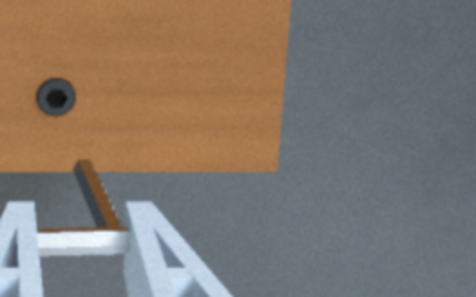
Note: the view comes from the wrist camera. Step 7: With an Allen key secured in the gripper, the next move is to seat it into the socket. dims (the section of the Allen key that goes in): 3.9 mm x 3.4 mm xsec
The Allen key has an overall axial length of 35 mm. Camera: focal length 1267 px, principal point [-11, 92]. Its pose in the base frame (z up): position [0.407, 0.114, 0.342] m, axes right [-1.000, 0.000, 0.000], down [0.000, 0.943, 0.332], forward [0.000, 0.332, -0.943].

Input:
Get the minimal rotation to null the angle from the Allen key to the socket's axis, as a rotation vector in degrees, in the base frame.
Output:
[-5, 4, 0]
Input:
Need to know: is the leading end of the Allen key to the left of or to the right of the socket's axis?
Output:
Right
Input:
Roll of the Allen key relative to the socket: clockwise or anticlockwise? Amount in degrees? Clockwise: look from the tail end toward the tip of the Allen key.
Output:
0 degrees
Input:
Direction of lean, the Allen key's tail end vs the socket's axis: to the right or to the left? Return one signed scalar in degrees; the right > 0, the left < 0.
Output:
5
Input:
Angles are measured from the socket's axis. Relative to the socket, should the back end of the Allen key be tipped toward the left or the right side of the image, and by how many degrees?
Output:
Toward the left side, 5 degrees
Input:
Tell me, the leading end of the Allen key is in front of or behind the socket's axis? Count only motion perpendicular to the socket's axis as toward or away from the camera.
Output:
Behind
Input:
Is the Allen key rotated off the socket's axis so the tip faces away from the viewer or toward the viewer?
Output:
Away
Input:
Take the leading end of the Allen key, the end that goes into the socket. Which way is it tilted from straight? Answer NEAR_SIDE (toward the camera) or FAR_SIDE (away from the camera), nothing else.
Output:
FAR_SIDE
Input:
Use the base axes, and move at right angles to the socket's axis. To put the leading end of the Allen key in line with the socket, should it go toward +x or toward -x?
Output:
+x
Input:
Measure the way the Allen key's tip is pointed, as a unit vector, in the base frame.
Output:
[0.07, 0.08, -0.99]
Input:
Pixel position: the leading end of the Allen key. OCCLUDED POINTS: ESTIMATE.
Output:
[83, 168]
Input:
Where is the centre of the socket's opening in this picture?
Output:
[56, 98]
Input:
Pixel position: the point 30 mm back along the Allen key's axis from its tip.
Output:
[112, 233]
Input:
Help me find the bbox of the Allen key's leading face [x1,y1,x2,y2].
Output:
[73, 158, 94, 178]
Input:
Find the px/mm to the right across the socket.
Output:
5.2
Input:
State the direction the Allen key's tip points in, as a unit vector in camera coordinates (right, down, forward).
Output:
[-0.07, -0.25, 0.96]
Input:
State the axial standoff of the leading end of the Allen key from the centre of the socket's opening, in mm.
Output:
32.5 mm
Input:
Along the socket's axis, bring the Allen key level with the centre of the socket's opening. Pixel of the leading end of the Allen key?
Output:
[71, 102]
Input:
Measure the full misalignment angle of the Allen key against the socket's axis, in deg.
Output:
6 degrees
